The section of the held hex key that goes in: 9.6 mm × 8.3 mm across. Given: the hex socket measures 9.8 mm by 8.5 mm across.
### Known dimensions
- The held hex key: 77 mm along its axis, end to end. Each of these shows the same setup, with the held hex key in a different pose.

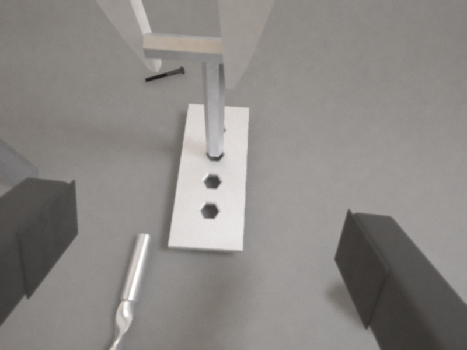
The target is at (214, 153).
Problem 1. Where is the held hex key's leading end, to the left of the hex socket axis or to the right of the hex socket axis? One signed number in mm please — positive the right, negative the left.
0.0

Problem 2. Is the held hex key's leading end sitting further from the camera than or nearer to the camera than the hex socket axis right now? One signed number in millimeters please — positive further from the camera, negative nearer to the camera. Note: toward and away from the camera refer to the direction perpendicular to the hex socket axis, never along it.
0.0

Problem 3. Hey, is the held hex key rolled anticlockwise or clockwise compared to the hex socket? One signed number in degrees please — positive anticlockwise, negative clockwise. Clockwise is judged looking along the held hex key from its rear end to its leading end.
0

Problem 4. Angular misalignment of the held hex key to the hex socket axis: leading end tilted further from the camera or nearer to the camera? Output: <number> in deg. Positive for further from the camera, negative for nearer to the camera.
0

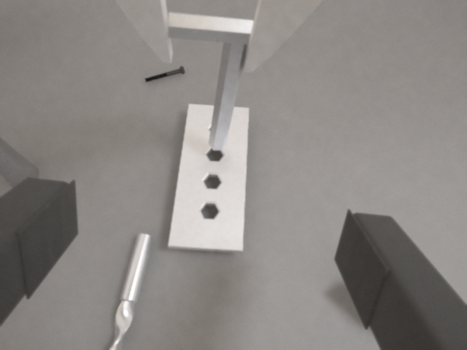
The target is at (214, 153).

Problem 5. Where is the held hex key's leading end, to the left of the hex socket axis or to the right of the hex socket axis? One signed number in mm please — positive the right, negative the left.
1.3

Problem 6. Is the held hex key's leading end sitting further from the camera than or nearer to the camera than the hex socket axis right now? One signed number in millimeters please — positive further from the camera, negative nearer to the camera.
0.7

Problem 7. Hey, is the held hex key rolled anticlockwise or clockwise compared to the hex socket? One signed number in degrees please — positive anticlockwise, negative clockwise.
7

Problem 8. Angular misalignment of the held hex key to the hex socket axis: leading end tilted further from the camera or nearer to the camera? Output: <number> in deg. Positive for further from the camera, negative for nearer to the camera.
-3

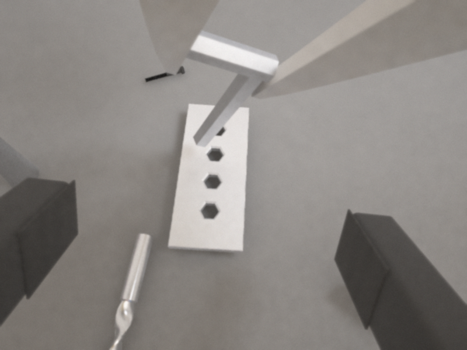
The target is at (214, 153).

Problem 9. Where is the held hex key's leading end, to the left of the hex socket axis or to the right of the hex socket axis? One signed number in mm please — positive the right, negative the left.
-6.9

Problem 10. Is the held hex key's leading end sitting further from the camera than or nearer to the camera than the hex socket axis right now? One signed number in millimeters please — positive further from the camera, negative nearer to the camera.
-0.2

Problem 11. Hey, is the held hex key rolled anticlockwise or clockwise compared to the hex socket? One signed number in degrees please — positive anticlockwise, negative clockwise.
0

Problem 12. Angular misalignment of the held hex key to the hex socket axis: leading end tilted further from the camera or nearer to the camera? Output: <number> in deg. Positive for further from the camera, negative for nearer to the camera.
13

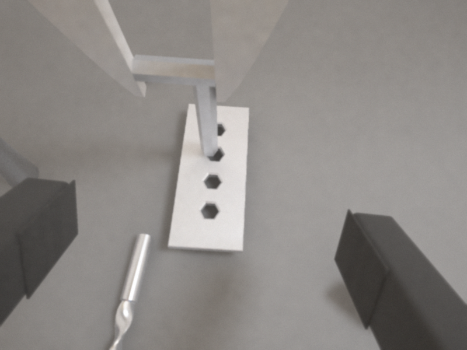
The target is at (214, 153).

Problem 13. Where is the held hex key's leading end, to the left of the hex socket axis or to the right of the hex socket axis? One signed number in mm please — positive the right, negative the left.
-3.0

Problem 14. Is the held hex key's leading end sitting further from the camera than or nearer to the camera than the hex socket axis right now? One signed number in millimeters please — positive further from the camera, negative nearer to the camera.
2.3

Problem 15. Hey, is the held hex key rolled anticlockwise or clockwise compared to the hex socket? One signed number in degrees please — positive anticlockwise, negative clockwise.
0

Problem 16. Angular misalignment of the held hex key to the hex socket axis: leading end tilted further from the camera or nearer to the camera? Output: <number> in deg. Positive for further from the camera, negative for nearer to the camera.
8

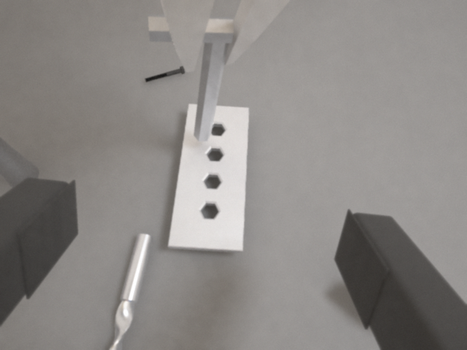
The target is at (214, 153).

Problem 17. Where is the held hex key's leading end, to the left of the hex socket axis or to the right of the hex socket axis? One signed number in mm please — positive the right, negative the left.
-6.6

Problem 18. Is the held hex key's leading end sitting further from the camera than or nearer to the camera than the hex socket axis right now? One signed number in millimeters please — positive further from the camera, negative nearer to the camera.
7.2

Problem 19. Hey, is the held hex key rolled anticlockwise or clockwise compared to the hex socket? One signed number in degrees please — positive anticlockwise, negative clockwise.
12

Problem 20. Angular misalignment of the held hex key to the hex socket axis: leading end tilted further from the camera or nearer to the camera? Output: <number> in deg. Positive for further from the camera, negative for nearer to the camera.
1

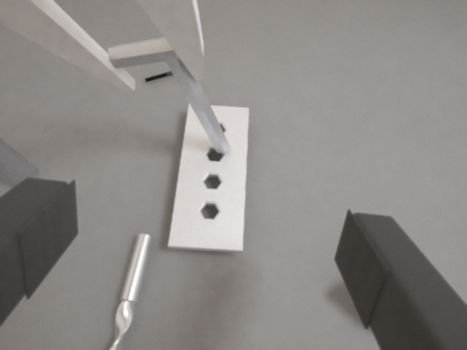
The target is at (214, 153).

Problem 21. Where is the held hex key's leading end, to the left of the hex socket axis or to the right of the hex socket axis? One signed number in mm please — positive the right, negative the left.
4.2

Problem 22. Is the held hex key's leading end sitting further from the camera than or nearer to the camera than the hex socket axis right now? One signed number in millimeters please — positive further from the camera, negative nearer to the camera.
3.7

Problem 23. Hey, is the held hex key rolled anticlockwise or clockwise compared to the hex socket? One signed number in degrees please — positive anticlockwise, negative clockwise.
-2

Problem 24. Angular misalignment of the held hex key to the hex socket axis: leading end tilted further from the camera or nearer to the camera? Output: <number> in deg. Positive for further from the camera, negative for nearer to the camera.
-2

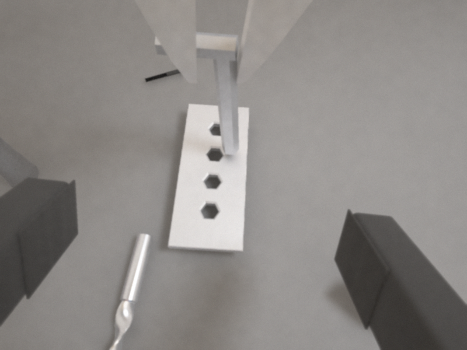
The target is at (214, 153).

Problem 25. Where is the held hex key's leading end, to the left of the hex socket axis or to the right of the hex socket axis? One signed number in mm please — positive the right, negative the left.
8.8

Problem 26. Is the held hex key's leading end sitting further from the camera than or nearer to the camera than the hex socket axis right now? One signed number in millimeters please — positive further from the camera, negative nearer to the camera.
1.0

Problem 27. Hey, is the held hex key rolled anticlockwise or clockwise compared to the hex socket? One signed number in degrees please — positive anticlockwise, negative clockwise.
-5

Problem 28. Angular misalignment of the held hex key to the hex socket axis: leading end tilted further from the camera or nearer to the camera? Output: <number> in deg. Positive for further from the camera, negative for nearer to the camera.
0

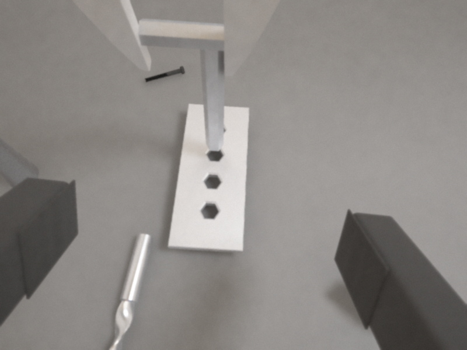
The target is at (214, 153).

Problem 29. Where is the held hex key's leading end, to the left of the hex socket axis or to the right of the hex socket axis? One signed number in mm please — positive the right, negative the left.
0.0

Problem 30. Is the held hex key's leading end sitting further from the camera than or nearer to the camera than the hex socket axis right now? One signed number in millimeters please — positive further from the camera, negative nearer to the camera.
0.0

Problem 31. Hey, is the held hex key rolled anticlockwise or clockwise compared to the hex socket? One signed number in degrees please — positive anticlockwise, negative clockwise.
0

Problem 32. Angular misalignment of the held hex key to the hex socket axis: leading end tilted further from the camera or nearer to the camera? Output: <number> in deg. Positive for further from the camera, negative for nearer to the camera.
0
